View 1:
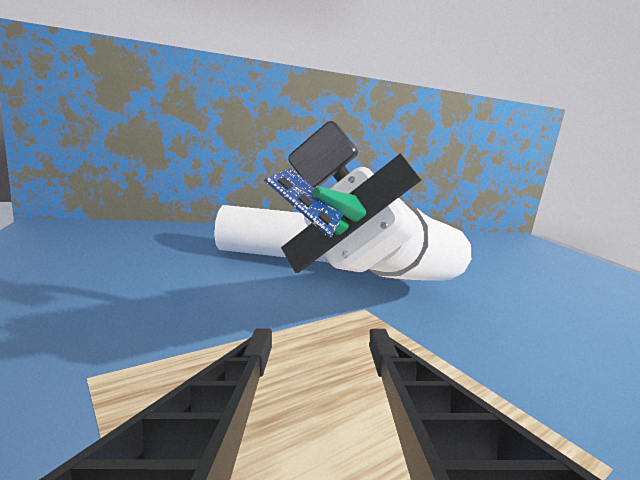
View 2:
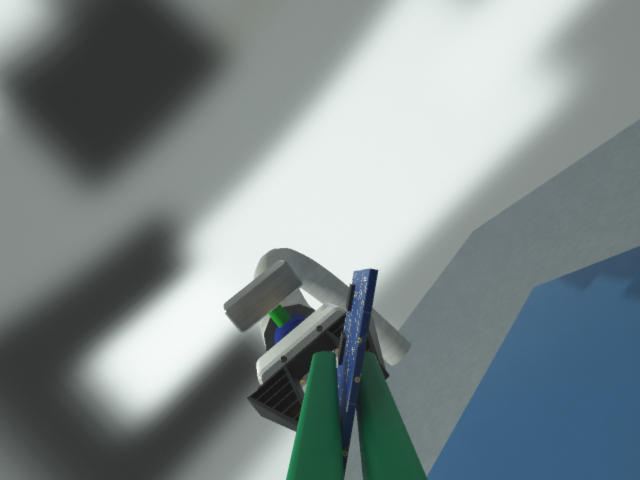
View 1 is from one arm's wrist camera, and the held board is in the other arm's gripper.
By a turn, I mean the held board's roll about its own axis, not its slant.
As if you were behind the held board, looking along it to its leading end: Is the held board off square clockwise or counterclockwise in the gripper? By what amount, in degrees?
10° clockwise
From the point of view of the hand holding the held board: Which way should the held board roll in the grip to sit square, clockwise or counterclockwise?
counterclockwise
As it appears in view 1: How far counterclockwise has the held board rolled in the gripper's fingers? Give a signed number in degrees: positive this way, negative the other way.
10
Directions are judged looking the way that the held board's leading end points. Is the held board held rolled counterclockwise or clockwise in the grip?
clockwise
